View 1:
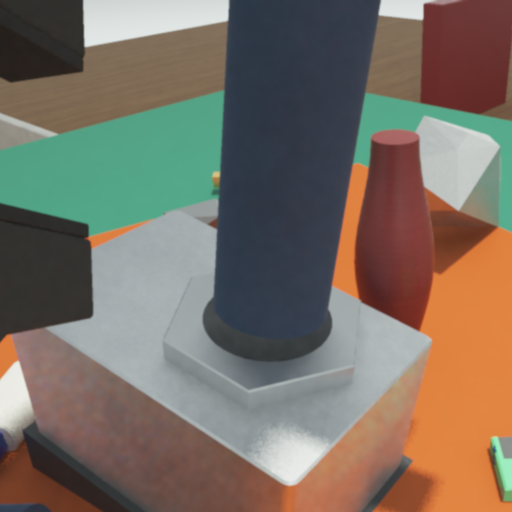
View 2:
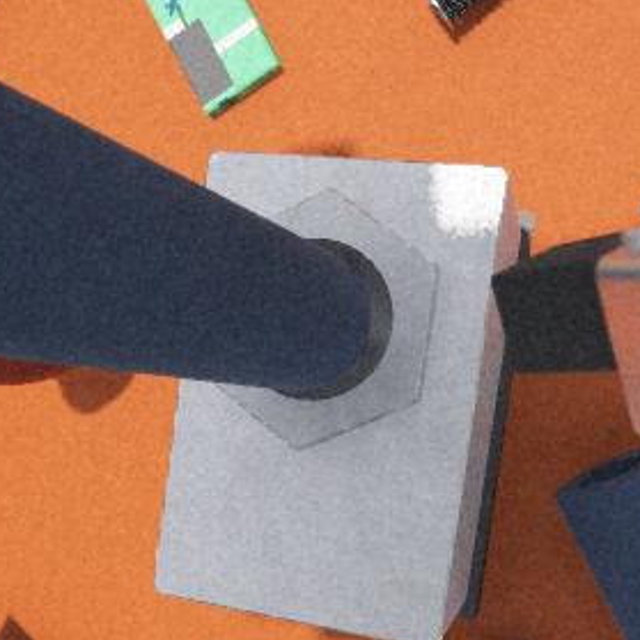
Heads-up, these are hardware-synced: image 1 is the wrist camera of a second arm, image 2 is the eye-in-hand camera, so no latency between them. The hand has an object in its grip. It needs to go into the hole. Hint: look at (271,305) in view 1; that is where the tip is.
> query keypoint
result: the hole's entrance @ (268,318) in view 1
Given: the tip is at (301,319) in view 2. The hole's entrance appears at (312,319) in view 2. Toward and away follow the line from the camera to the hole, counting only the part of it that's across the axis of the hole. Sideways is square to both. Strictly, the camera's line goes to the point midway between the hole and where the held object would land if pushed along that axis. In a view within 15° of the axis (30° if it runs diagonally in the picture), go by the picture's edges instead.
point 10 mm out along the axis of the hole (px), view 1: (270,284)
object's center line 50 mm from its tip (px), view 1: (295,92)
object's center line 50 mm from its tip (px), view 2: (172,280)
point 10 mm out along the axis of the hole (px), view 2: (298,313)
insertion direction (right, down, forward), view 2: [0.30, -0.02, 0.95]
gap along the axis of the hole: 2.7 mm
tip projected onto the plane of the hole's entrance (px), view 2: (305,321)
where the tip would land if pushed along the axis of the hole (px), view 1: (270,314)
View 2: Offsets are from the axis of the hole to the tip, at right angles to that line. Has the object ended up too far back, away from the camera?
Yes
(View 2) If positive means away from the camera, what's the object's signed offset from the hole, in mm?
+1.2 mm
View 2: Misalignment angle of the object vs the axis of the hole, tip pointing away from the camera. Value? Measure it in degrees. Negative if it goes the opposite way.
-6
